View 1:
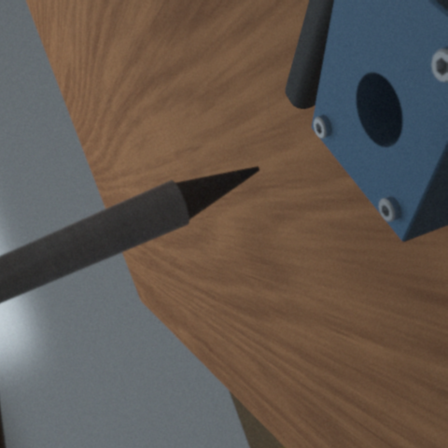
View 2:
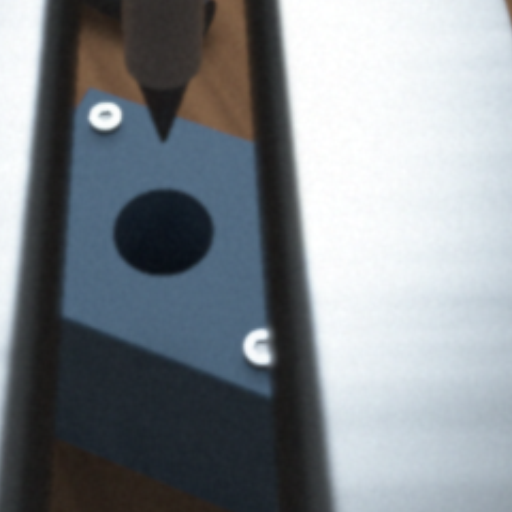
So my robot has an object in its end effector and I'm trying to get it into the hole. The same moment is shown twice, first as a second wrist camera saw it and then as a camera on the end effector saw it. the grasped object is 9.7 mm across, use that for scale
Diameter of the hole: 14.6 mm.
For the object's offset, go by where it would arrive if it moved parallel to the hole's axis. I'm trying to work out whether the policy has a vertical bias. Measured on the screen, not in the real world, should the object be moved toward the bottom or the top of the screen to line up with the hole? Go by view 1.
Top
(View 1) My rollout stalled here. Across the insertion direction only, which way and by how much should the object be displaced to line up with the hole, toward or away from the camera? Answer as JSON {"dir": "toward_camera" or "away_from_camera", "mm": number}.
{"dir": "away_from_camera", "mm": 2.1}
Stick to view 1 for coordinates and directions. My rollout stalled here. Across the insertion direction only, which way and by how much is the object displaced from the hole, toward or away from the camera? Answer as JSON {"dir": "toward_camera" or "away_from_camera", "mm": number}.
{"dir": "toward_camera", "mm": 2.1}
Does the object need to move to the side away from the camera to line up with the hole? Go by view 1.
Yes
